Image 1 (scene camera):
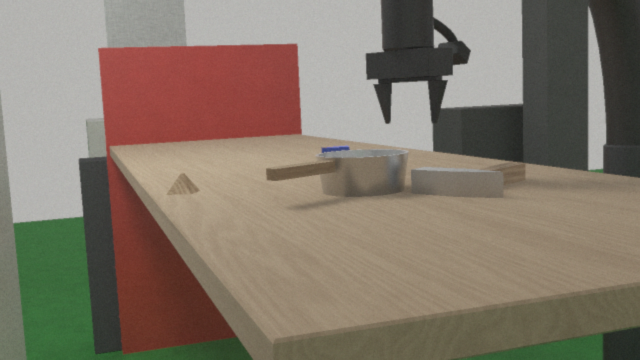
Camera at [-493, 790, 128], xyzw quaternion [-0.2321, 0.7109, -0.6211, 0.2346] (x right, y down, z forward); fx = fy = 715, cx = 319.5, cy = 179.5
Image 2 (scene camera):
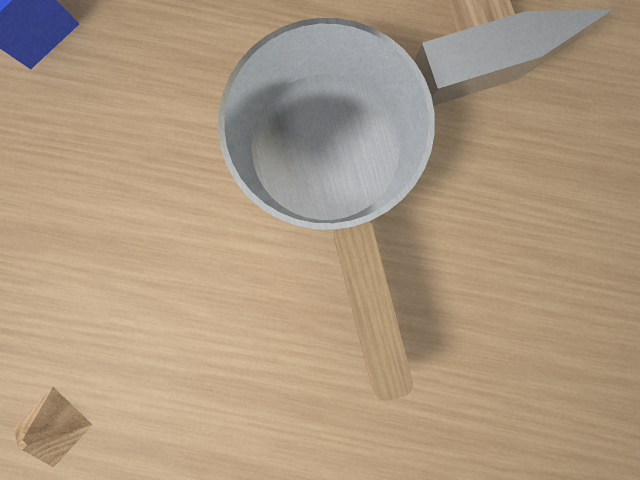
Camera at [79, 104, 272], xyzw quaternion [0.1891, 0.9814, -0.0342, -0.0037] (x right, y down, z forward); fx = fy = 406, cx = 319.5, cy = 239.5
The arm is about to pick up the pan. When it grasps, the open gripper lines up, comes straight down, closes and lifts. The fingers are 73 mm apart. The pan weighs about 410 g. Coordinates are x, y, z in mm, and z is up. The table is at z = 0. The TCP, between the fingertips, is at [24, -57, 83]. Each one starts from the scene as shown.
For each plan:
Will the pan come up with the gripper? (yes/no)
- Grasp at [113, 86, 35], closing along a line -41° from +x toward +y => no
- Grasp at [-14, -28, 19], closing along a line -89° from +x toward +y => no
